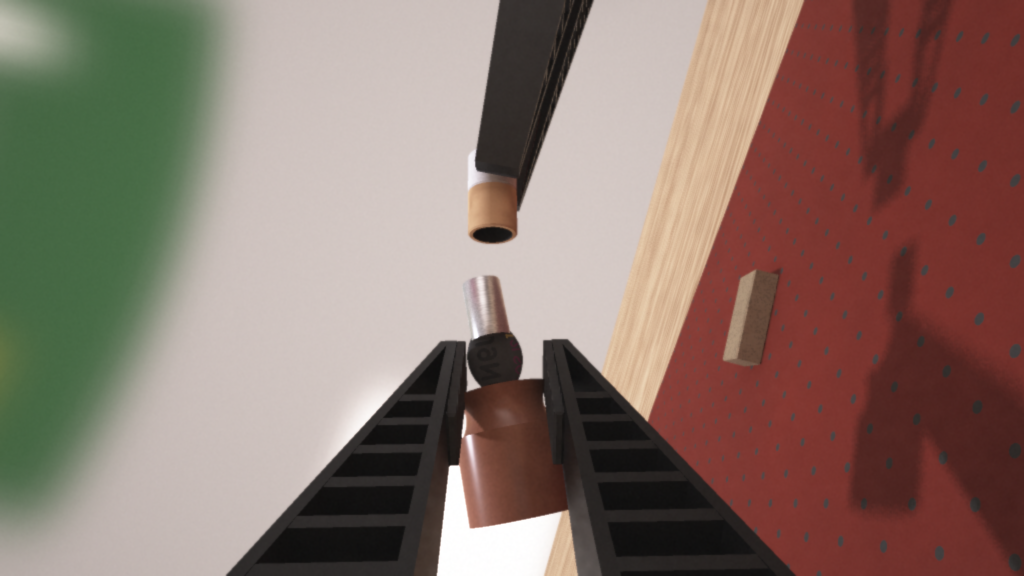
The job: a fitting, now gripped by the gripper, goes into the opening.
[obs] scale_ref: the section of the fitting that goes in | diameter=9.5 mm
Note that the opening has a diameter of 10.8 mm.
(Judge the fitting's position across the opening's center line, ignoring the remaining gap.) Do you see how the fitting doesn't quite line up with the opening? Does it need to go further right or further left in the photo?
It needs to go further right.
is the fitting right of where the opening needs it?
no
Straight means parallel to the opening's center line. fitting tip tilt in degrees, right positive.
-10
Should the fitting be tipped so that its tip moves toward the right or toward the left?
Its tip should move toward the right.
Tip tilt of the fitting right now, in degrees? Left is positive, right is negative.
+10°
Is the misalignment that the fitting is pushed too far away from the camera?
No
